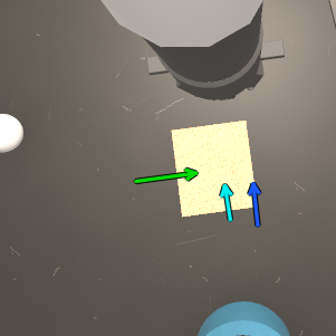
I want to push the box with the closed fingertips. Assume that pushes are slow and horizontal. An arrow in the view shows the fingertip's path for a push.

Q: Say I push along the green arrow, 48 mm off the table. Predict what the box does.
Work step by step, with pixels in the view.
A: The push goes from [135, 181] to [195, 173].
In the view, it goes mostly right.
The center of mass is at [218, 166].
The push's line passes through the center of mass.
Pushing right, through the center of mass, slides it with almost no turn.
Answer: It slides along with almost no turn.
